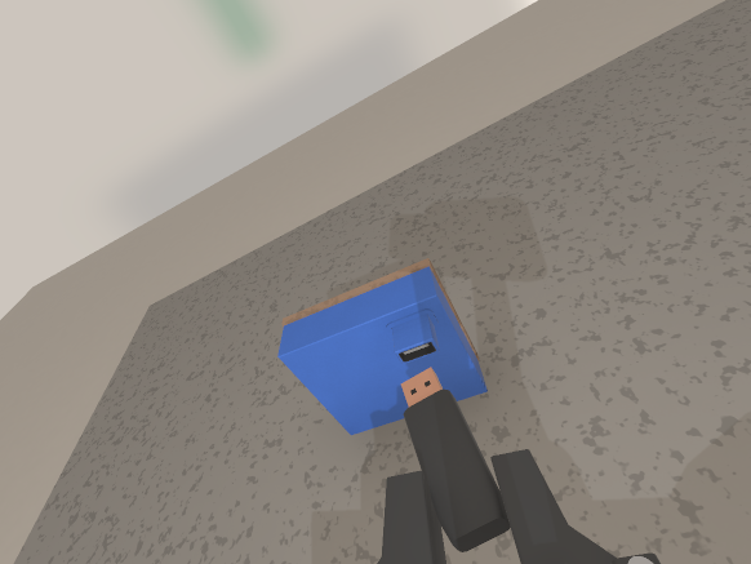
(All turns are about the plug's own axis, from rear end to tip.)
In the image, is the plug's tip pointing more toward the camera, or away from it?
Away
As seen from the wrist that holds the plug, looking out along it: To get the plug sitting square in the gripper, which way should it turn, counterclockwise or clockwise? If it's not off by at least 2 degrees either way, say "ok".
Clockwise
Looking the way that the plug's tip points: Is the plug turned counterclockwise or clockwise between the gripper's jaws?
Counterclockwise
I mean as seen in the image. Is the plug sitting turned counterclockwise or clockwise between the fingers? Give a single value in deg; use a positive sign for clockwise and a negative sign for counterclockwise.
-11
